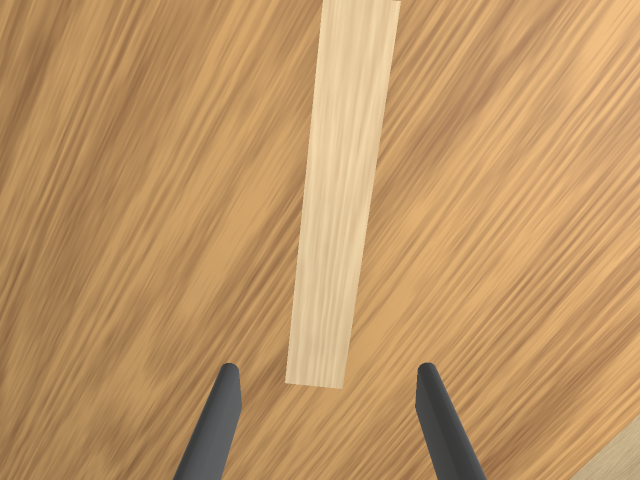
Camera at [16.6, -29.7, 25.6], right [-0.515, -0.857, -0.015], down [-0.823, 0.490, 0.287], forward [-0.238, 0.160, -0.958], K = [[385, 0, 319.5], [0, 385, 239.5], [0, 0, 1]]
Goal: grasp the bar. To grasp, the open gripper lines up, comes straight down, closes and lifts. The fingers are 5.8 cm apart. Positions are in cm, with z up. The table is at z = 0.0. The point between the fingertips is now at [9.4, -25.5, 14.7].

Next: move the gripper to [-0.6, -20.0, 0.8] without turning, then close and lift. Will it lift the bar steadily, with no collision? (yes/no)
no
